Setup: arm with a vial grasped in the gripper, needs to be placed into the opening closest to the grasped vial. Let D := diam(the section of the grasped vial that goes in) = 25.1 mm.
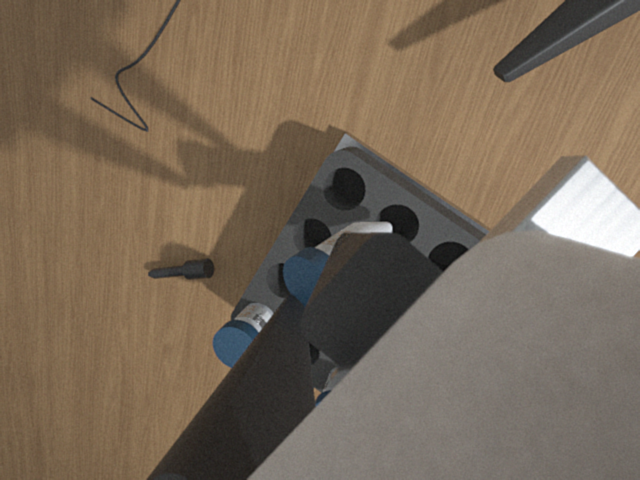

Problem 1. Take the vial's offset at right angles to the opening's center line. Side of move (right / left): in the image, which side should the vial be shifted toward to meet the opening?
Right

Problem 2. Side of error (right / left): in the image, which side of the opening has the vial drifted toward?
Left

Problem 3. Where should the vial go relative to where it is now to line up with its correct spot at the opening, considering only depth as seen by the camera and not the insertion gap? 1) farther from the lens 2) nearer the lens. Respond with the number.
1

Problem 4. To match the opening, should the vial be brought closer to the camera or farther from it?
Farther

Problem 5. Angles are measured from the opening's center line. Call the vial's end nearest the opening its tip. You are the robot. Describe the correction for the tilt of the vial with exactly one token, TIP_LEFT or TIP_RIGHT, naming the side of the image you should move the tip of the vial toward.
TIP_LEFT

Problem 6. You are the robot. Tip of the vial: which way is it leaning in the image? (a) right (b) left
a

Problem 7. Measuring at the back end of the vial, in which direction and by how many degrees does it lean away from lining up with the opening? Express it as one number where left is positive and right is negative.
+22°

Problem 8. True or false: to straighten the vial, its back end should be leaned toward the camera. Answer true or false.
true

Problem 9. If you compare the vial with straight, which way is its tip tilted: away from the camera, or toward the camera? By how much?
Toward the camera, 19 degrees

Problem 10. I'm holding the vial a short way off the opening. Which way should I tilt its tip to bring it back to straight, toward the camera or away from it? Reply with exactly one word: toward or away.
away
